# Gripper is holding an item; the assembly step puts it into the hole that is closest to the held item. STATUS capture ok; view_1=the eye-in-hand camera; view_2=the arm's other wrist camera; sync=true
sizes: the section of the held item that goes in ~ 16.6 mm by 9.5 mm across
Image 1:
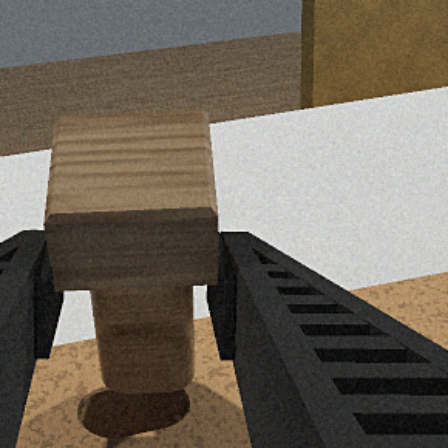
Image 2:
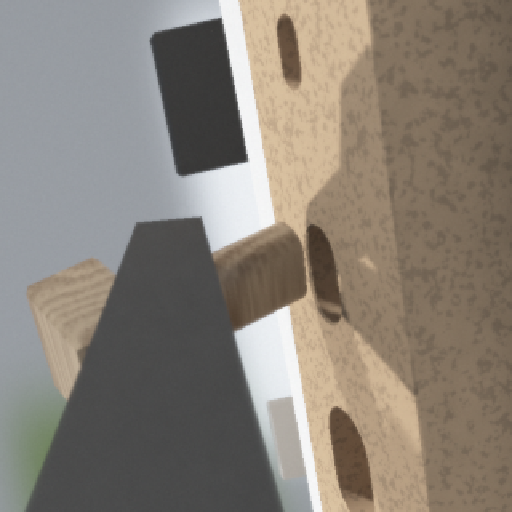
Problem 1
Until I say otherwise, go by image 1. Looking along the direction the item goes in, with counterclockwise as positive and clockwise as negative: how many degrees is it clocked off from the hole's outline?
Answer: -17°

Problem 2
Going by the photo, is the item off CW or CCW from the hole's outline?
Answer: It's off 17° CW.

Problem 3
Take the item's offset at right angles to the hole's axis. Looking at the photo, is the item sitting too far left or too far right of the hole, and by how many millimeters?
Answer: Too far right, 2 mm

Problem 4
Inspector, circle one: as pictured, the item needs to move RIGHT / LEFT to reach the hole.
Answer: Left

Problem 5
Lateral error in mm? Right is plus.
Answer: 2 mm

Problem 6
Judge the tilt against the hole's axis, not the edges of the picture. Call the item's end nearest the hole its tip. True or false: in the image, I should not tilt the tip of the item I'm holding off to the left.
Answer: False

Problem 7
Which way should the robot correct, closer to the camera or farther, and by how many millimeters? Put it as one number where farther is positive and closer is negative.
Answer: -4 mm

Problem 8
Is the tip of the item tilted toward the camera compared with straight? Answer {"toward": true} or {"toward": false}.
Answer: {"toward": false}

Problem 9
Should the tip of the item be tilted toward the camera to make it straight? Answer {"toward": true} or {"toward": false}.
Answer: {"toward": true}

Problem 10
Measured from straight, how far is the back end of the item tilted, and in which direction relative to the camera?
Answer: 12°, toward the camera
